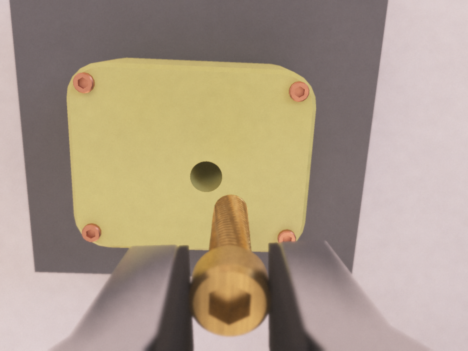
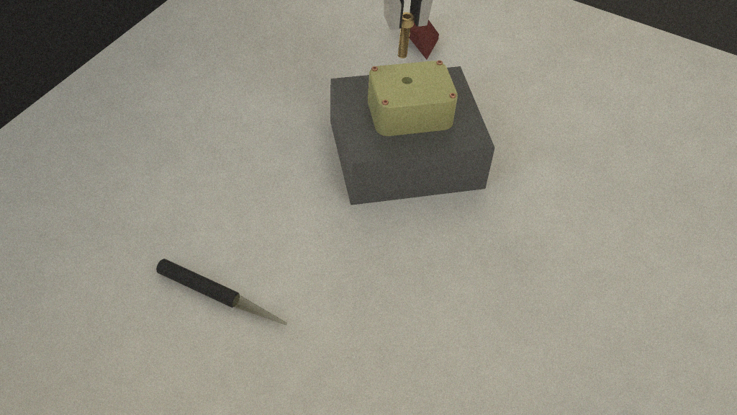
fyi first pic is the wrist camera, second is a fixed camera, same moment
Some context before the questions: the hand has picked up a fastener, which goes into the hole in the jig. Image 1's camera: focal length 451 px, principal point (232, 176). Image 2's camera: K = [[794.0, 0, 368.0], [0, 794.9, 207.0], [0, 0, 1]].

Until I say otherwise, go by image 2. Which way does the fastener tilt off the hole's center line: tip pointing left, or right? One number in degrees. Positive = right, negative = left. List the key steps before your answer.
Tip at (402, 55)
30 mm back along its center line: (405, 25)
If it were straight, that would be at (405, 25)
The difference has a component of 0.7 px right
At about 1.25 px/mm, that's 0.7 / 1.25 = 0.6 mm
Its rear end leans asin(0.6 / 30) = 1° that way, so its tip points left
=> -1

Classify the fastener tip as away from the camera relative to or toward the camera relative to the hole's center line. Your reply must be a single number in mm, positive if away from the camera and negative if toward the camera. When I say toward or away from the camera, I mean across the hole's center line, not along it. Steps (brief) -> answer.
Image 2: tip at (402, 55), hole at (407, 80)
Image 1: tip at (230, 209), hole at (206, 176)
Let g be the gap along the axis, d the offset away from image 2's camera, and s the offset to the right in image 2
s ≈ -6.1 mm
In image 2 it looks 19.8 mm out along the axis: 0.77 g + 0.64 d = 19.8
In image 1 it looks 6.9 mm out along the axis: 0.29 g + 0.94 d - 0.19 s = 6.9
Solving: g = 27.8 mm, d = -2.5 mm
=> -2.5

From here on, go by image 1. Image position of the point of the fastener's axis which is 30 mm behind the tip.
(229, 274)

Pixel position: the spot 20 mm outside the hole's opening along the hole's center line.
(203, 200)

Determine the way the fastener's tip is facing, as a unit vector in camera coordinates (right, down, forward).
[0.00, -0.29, 0.96]

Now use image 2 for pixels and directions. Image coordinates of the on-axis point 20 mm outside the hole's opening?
(409, 62)

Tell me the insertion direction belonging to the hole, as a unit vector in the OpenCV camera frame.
[-0.04, 0.65, 0.75]

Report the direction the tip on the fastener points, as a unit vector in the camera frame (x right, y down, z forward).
[-0.06, 0.66, 0.75]

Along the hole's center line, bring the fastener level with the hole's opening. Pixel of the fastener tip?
(399, 81)

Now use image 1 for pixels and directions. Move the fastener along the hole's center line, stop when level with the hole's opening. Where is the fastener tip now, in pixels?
(228, 175)
